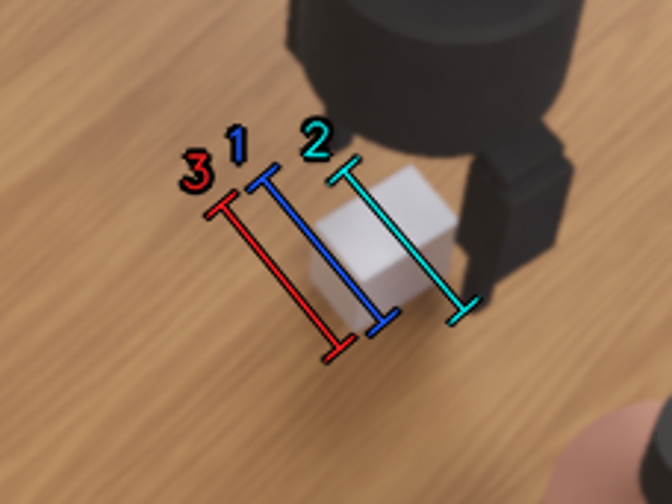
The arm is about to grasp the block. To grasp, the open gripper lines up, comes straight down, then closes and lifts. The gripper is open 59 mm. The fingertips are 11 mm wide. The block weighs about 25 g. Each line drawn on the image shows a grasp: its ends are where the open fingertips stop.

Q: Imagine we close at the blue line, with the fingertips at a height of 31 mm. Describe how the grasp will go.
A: It slips out as the fingers close.
